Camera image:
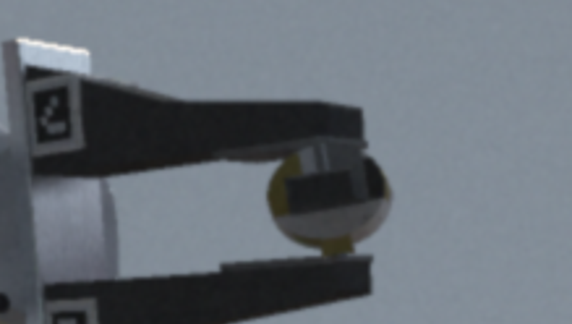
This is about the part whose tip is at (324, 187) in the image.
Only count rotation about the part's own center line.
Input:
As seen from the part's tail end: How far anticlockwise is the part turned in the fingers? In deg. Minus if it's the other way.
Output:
-6.9
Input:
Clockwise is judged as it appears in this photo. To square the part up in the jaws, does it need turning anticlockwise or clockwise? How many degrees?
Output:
6.9 deg clockwise
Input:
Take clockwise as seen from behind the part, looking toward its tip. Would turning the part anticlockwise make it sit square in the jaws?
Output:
yes
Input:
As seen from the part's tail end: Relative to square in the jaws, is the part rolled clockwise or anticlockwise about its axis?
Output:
clockwise
